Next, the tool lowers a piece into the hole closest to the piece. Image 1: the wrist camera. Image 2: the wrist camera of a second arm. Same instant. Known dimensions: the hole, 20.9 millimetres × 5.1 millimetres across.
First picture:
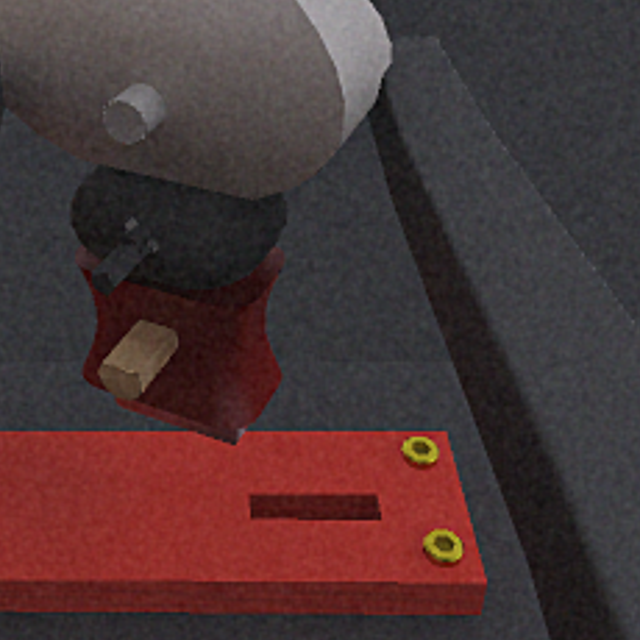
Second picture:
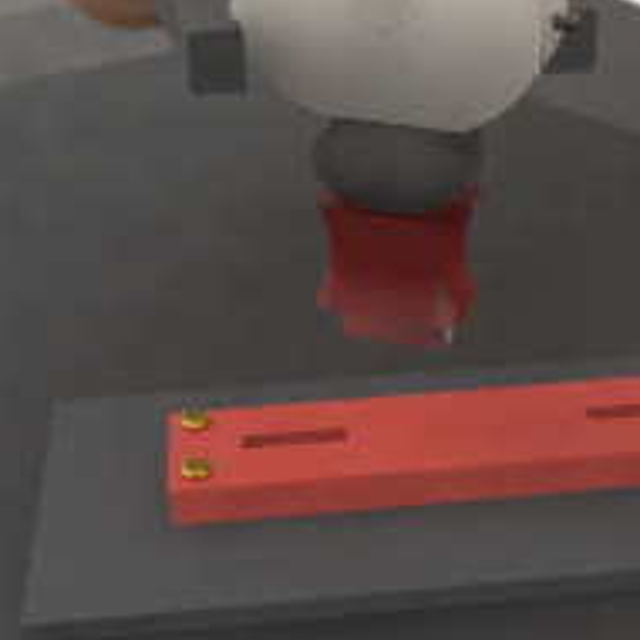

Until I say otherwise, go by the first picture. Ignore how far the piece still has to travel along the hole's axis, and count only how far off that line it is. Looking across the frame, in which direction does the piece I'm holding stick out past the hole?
To the left.

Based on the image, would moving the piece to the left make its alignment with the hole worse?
Yes

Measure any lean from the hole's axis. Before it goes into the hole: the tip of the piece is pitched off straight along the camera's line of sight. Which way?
Toward the lens

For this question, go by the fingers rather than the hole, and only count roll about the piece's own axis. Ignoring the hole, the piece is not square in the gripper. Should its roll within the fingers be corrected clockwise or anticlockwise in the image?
Anticlockwise

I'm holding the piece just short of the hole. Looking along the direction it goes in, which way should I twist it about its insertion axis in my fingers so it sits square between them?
Counterclockwise

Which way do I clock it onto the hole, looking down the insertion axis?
Counterclockwise
